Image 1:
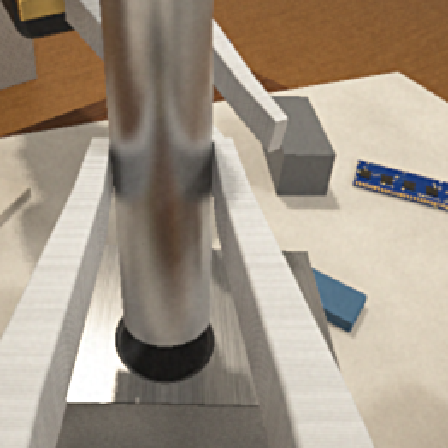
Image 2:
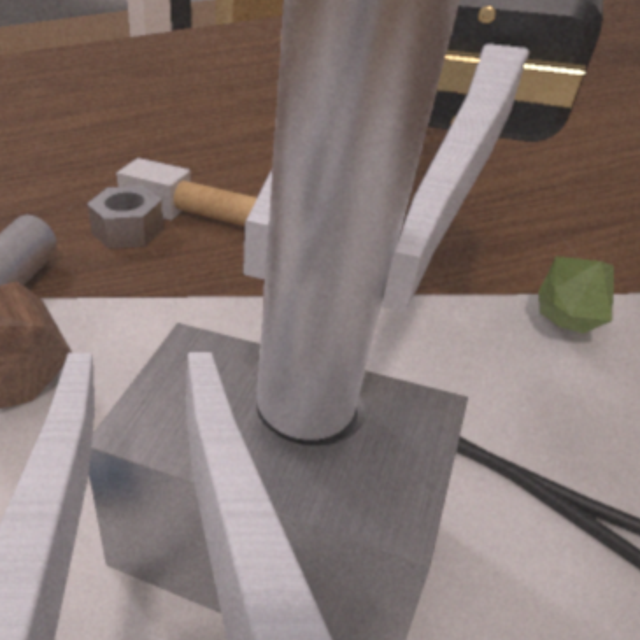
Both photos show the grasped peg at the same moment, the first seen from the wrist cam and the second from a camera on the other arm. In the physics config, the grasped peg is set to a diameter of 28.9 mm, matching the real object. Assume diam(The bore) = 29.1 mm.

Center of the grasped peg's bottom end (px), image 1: (167, 312)
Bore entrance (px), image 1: (164, 337)
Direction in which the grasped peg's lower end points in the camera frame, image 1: [0.02, 0.92, 0.40]
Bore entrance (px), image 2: (310, 405)
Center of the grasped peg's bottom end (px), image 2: (305, 398)
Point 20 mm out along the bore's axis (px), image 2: (315, 356)
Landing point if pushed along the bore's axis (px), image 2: (304, 414)
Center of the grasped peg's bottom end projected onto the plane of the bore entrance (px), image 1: (166, 326)
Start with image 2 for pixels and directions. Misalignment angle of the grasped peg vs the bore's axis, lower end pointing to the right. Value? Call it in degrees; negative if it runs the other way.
-2
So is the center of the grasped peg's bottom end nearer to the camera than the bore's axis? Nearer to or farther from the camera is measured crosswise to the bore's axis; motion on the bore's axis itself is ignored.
Yes
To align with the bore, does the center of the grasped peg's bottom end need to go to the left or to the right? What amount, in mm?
Right, 1.5 mm
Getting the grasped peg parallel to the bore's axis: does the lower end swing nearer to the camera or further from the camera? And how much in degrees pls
Nearer, 10°
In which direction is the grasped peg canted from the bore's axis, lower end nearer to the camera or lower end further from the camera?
Further
